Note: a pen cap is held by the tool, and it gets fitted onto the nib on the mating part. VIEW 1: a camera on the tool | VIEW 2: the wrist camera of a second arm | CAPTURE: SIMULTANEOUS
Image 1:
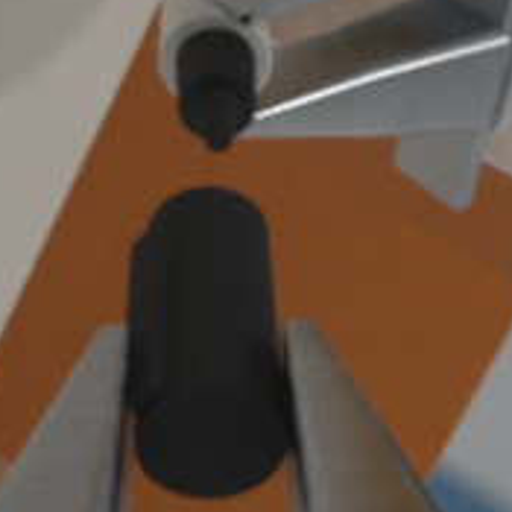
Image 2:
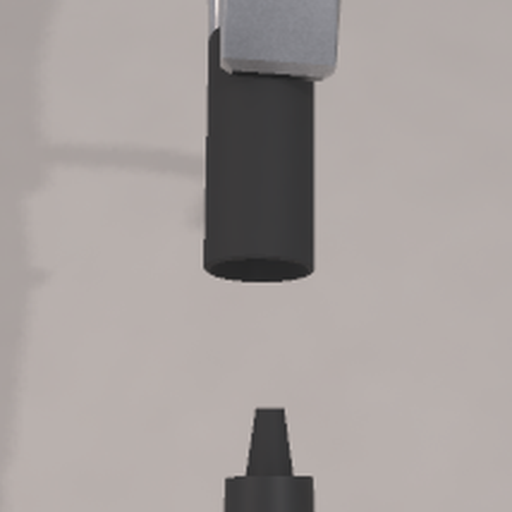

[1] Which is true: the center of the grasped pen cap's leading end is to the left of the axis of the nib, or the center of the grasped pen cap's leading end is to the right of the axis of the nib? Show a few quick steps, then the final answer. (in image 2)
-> Leading end at (259,270), nib at (269,408)
Gap along the axis ≈ 21.4 mm
Pushed straight on, it lands at (258,409)
Its miss has a component of 11.8 px to the left
Scale that way ≈ 6.71 px/mm
Offset = 11.8 / 6.71 = 1.8 mm
So: Left

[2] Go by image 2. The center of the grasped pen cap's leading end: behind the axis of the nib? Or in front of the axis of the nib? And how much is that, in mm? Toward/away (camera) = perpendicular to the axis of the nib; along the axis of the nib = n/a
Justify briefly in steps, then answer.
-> Image 2: leading end at (259,270), nib at (269,408)
Image 1: leading end at (207,235), nib at (218,141)
Let g be the gap along the axis, d the offset away from image 2's camera, and s the offset to the right in image 2
s ≈ -1.8 mm
In image 2 it looks 21.2 mm out along the axis: 1.0 g - 0.09 d = 21.2
In image 1 it looks -1.9 mm across the axis (right is positive): -0.99 d + 0.13 s = -1.9
Solving: g = 21.4 mm, d = 1.7 mm
So: Behind, 1.7 mm
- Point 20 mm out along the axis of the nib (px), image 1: (220,219)
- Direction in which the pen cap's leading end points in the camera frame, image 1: [-0.05, -0.46, 0.89]
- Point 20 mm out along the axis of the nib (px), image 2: (270,277)
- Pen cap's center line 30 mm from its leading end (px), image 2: (261,88)
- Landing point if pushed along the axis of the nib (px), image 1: (206,150)

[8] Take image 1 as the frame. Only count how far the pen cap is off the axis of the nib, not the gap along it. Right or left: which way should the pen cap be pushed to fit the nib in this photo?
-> It should be pushed to the right.
